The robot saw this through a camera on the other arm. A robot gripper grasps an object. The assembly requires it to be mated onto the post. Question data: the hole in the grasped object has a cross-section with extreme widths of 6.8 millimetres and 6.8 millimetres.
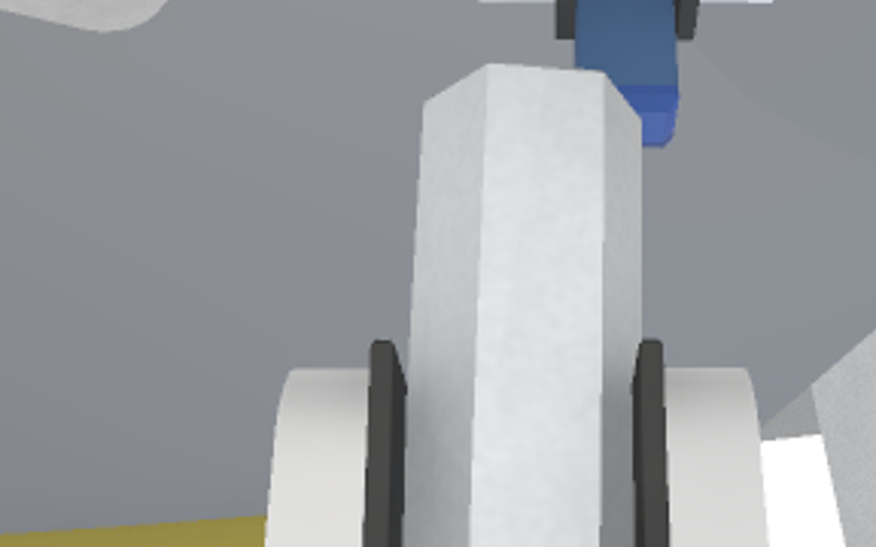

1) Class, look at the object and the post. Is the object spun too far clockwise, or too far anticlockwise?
clockwise

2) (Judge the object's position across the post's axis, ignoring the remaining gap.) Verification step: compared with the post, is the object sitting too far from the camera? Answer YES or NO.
NO

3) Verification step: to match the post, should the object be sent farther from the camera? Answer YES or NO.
YES

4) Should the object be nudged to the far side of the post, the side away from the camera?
Yes

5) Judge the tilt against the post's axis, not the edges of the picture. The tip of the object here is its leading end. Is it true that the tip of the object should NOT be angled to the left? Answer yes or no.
no

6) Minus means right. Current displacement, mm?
6 mm

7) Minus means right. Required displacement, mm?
-6 mm

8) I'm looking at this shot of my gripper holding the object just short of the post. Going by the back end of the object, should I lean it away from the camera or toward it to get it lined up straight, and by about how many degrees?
Toward the camera, 3°

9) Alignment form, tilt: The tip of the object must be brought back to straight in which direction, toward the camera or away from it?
The tip must be brought back 3° away from the camera.

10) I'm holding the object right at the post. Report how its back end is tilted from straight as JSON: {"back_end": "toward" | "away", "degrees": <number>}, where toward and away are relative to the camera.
{"back_end": "away", "degrees": 3}
